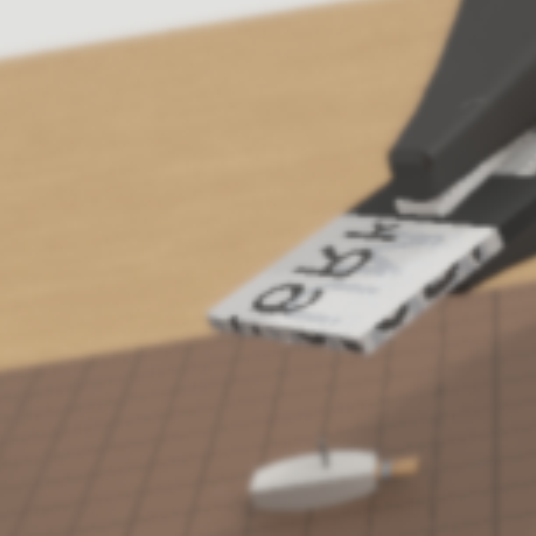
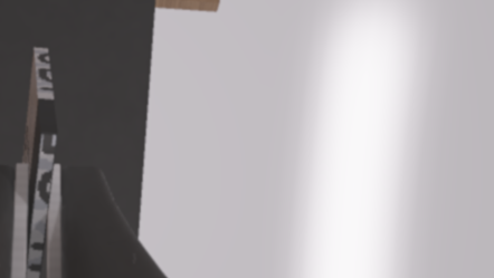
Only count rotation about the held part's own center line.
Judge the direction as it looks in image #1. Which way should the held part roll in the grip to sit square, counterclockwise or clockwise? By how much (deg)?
clockwise, 5°
